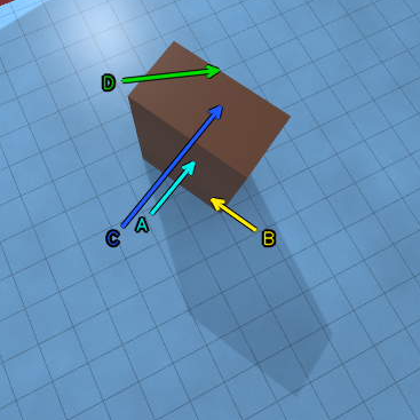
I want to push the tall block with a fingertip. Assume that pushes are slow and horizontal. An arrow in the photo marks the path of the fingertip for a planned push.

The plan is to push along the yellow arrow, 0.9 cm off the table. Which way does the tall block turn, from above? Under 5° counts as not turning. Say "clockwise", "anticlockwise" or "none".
clockwise
